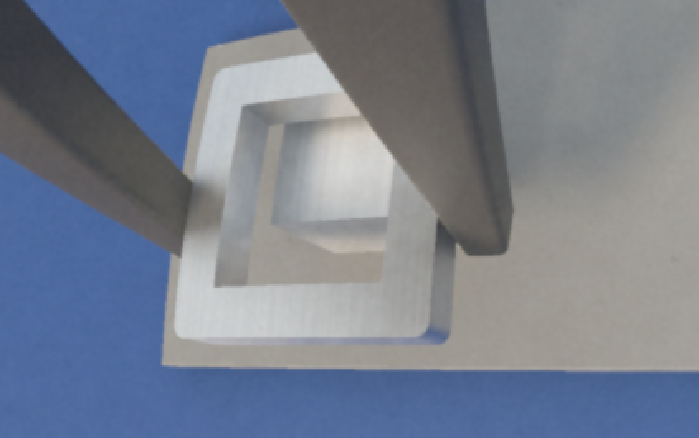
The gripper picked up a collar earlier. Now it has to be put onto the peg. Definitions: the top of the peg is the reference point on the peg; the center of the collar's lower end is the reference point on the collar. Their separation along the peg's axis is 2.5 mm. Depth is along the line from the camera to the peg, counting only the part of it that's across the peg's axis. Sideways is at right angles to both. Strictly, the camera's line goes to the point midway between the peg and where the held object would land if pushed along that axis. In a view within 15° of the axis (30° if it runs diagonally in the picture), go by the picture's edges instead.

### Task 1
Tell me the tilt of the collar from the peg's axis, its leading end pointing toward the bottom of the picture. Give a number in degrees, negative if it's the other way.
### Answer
2
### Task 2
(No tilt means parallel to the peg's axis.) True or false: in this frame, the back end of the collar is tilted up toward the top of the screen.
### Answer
True
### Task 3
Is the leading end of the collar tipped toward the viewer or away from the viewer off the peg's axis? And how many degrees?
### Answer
1 deg away
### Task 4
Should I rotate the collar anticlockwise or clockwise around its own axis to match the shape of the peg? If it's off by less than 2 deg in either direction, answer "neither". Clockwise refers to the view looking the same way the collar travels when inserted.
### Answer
neither
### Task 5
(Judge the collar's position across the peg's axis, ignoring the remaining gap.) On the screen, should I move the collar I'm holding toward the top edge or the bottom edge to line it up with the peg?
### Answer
top
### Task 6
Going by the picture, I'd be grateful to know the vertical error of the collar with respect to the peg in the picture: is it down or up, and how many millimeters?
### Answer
Down, 9.5 mm
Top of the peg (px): (350, 135)
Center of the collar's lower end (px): (331, 203)
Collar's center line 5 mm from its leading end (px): (313, 192)
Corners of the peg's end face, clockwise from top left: (294, 69), (438, 48), (419, 214), (270, 224)
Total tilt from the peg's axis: 2 deg
